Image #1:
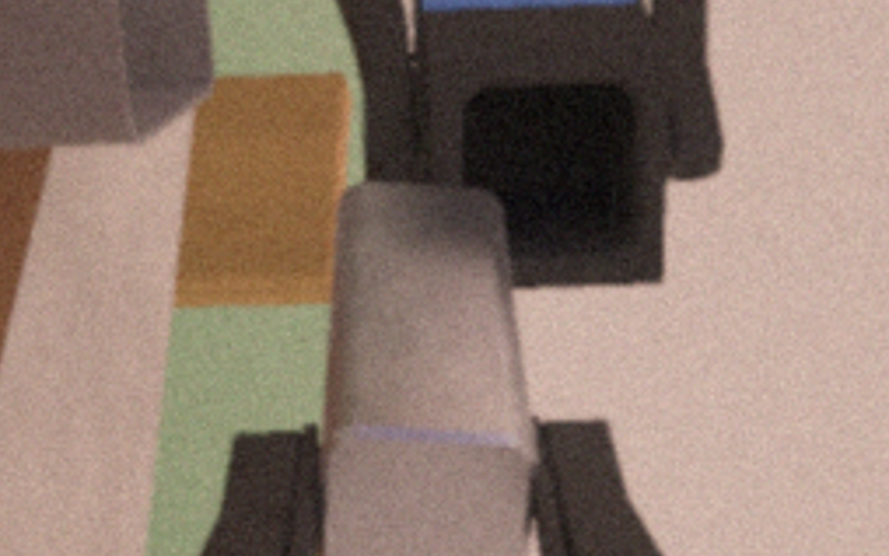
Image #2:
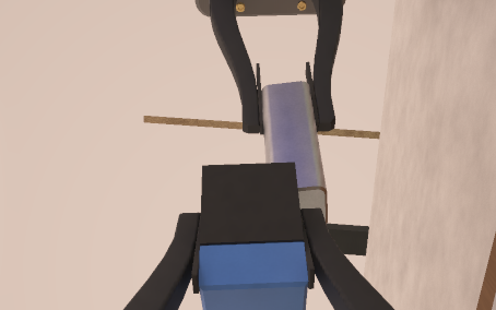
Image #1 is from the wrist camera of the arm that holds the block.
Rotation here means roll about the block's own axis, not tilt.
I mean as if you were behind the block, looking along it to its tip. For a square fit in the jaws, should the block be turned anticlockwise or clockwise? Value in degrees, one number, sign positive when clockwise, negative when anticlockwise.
-6
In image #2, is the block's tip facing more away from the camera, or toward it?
Toward
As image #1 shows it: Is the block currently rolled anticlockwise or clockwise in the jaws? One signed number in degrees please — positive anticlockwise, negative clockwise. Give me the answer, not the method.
-6
